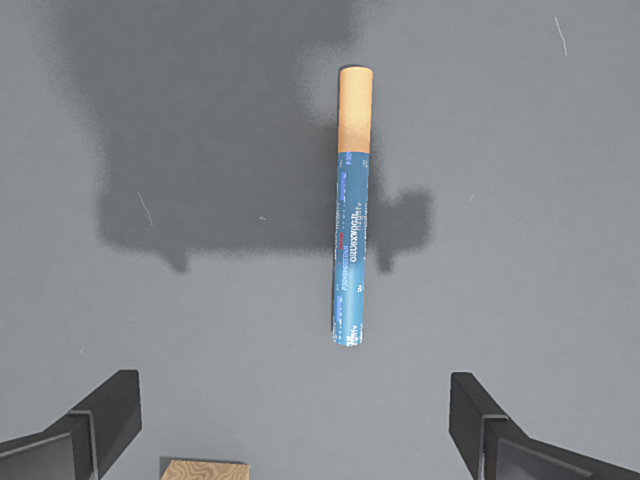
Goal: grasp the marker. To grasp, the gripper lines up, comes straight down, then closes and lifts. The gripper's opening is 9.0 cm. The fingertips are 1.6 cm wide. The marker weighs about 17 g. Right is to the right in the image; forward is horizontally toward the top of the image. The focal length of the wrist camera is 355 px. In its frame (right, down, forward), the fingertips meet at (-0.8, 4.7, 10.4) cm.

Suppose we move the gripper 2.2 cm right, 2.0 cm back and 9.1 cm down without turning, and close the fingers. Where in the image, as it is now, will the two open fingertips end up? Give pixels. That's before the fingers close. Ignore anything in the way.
(267, 342) and (431, 343)

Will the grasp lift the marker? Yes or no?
Yes
